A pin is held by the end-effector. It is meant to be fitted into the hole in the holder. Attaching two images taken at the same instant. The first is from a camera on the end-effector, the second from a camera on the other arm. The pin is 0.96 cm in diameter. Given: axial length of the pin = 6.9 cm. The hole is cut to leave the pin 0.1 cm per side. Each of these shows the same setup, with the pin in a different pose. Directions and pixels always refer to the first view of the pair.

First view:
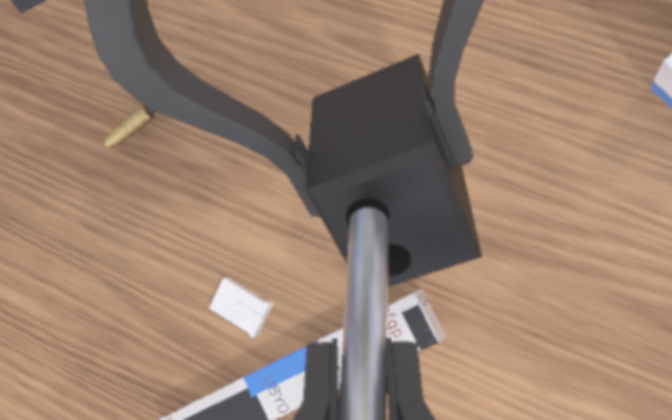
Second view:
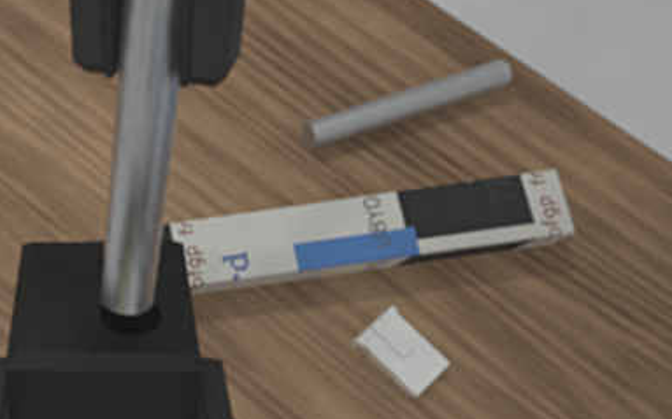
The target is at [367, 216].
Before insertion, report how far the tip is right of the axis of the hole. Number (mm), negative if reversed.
0
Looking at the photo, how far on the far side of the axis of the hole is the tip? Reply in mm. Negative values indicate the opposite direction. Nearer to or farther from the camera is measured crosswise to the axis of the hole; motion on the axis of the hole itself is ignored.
-2
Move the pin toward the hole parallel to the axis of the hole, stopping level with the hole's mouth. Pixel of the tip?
[368, 210]
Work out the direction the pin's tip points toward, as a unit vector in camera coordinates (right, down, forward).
[0.08, -0.68, 0.73]

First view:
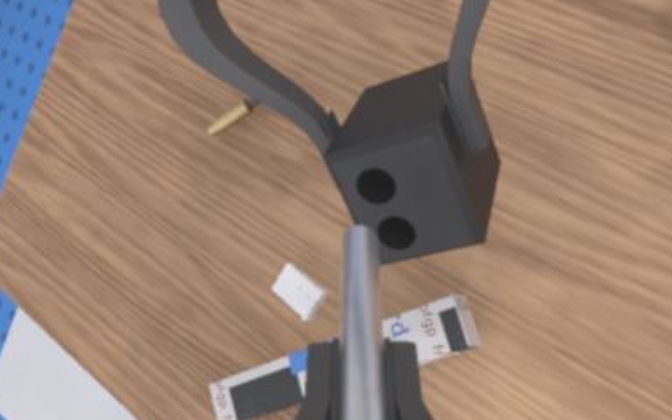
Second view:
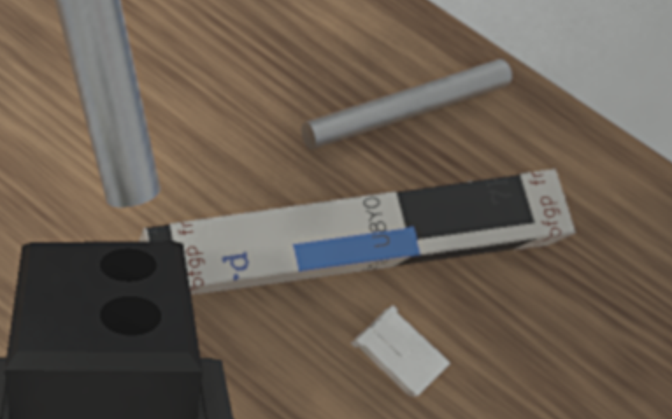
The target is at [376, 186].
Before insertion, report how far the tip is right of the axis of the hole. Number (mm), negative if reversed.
2
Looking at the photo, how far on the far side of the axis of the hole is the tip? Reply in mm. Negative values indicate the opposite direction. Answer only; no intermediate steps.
2
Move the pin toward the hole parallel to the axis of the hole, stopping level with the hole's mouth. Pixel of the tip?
[380, 195]
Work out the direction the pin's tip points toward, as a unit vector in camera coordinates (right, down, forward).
[0.04, -0.58, 0.82]

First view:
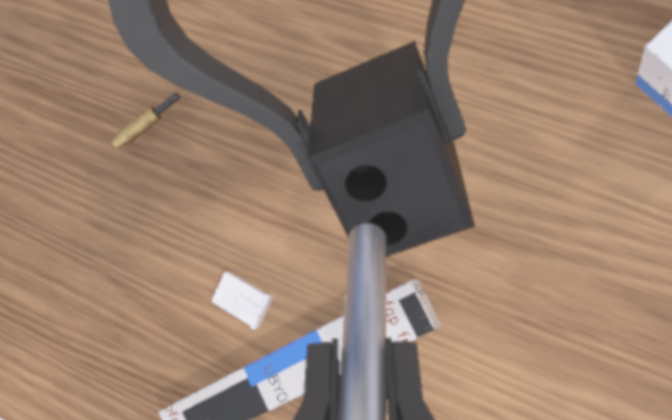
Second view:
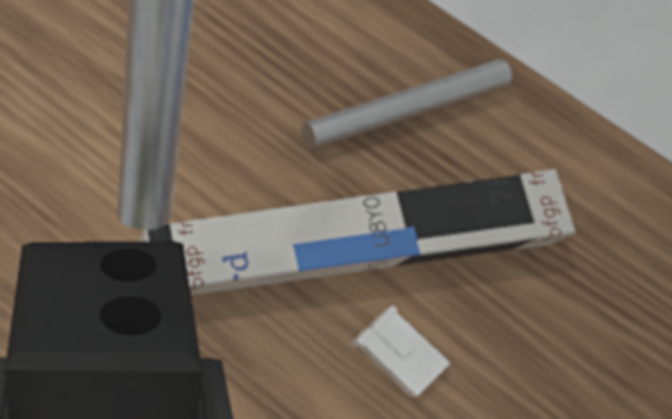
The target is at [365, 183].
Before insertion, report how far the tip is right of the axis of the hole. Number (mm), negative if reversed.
0
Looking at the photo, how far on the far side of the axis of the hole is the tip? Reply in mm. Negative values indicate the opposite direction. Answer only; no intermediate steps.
6
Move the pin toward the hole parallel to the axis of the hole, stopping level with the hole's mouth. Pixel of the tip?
[365, 200]
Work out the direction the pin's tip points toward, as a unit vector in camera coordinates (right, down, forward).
[0.08, -0.59, 0.81]

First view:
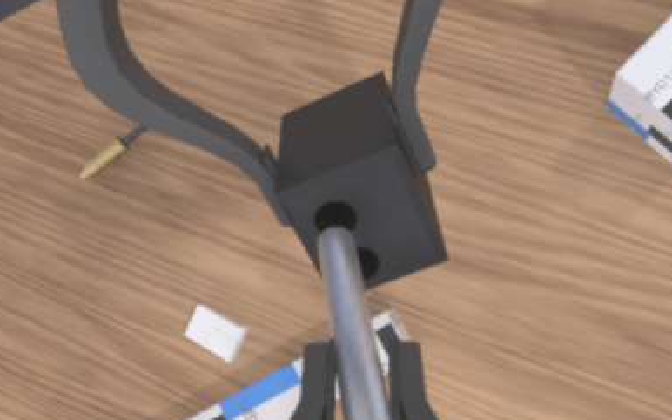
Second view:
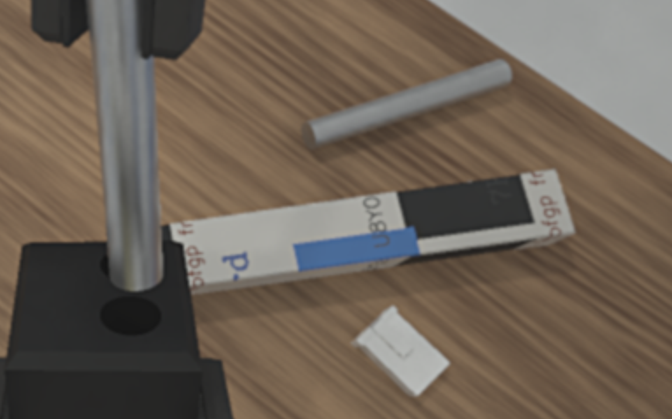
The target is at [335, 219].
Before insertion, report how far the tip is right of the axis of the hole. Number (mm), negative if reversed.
0
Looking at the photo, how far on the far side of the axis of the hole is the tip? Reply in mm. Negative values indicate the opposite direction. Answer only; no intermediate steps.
2
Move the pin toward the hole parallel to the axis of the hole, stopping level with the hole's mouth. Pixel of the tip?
[335, 226]
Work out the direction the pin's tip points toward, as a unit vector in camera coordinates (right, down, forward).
[-0.07, -0.57, 0.82]

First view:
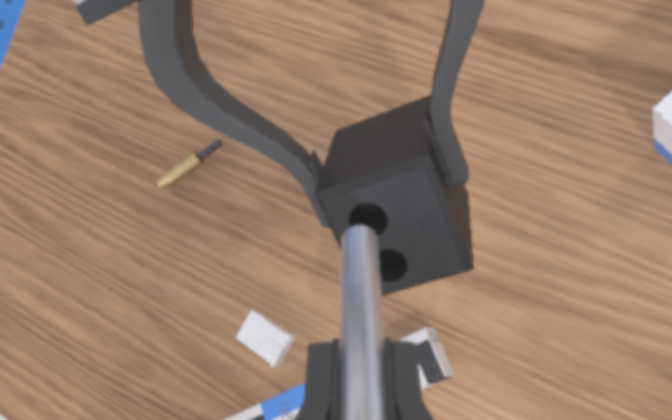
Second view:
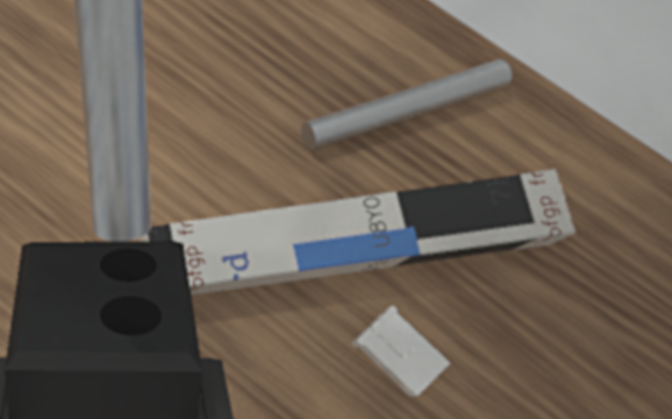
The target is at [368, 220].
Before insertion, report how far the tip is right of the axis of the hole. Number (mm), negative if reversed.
-1
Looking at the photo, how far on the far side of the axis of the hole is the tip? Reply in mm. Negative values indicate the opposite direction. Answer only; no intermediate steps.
-6
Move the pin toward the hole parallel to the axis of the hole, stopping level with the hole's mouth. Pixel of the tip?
[367, 201]
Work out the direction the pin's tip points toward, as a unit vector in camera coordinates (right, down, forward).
[0.04, -0.58, 0.82]
